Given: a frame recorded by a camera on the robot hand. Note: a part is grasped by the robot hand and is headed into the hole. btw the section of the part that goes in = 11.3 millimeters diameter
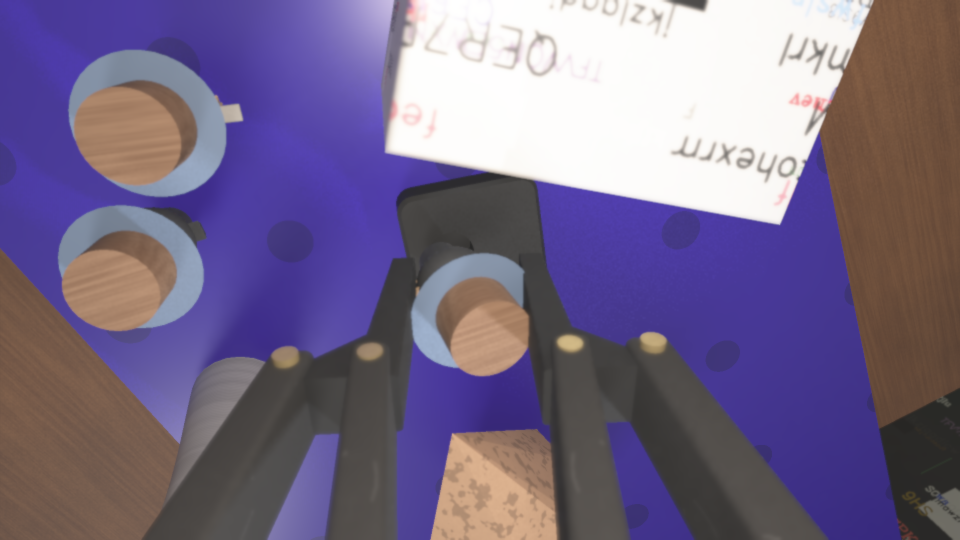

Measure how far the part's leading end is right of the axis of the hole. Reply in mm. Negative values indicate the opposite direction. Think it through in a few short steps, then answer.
Tip at [438, 260], hole at [451, 254]
Gap along the axis ≈ 3.3 mm
Pushed straight in, it lands at [437, 255]
Its miss has a component of 14.1 px left
Scale that way ≈ 3.58 px/mm
Offset = 14.1 / 3.58 = 3.9 mm
Answer: -3.9

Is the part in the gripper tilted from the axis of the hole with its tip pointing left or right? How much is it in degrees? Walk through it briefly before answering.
Tip at [438, 260]
30 mm back along its center line: [474, 313]
If it were straight, that would be at [450, 309]
The difference has a component of 21.6 px right
At about 4.33 px/mm, that's 21.6 / 4.33 = 5.0 mm
Its rear end leans asin(5.0 / 30) = 10° that way, so its tip points left
Answer: 10° left

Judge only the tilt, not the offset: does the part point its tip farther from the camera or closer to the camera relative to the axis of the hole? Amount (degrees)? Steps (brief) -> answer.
Tip at [438, 260]
30 mm back along its center line: [474, 313]
If it were straight, that would be at [450, 309]
The difference has a component of 11.1 px farther from the camera
At about 3.82 px/mm, that's 11.1 / 3.82 = 2.9 mm
Its rear end leans asin(2.9 / 30) = 6° that way, so its tip points closer to the camera
Answer: 6° closer
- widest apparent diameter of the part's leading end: 39 px
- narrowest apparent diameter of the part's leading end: 34 px
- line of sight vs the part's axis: 30°
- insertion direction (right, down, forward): [-0.16, -0.39, 0.91]
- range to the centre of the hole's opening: 17.0 cm
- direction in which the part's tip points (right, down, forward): [-0.33, -0.42, 0.84]
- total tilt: 11°
